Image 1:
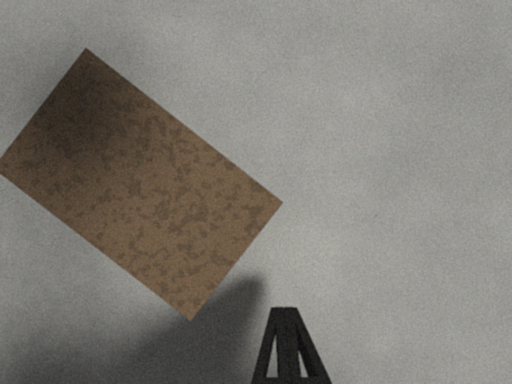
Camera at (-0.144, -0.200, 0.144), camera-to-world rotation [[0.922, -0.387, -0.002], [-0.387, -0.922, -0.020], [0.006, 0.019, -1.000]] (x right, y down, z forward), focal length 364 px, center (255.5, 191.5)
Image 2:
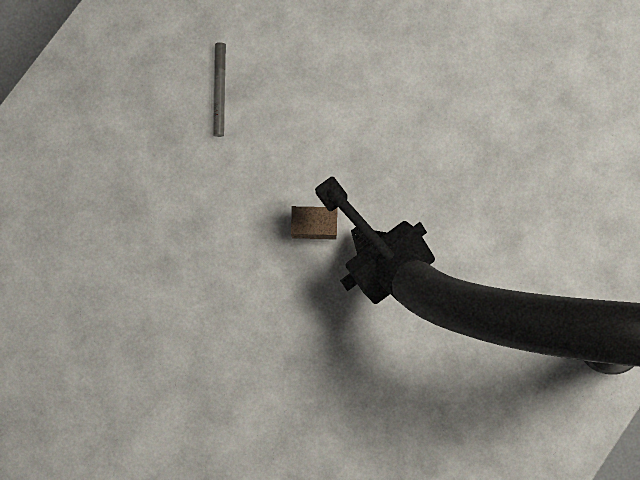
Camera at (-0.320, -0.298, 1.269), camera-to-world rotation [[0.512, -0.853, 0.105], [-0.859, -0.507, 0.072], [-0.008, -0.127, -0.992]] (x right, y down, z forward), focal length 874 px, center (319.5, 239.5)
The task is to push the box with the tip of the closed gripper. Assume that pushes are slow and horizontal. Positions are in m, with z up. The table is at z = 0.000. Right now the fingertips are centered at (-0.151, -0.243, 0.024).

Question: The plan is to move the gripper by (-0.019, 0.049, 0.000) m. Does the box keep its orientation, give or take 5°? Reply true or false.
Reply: true

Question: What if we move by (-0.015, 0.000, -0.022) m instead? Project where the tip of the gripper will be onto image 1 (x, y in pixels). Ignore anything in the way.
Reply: (243, 307)

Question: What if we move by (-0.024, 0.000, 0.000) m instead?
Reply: (216, 340)
